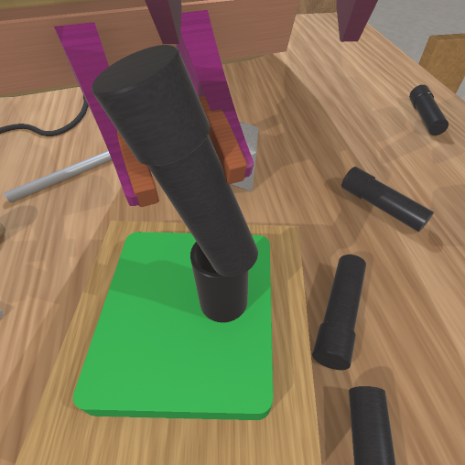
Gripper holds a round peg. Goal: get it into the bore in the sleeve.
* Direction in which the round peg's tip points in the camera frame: [0.27, 0.61, 0.75]
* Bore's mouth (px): [219, 252]
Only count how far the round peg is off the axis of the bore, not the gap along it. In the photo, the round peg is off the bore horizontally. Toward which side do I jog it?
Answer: The left side
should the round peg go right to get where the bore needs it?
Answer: no
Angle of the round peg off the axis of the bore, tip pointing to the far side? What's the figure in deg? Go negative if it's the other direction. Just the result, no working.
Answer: -2
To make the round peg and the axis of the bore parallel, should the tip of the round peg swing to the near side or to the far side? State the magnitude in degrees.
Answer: 2 degrees to the far side
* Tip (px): [235, 256]
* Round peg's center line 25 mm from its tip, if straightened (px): [233, 213]
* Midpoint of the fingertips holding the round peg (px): [194, 186]
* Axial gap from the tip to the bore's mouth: 4.1 mm
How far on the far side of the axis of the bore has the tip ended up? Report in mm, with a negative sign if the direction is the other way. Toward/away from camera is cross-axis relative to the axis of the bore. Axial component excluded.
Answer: -5.5
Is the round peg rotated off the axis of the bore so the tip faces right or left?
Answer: Right
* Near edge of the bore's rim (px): [220, 273]
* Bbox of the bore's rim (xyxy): [194, 234, 244, 273]
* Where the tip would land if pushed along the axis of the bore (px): [235, 262]
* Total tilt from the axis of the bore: 17 degrees
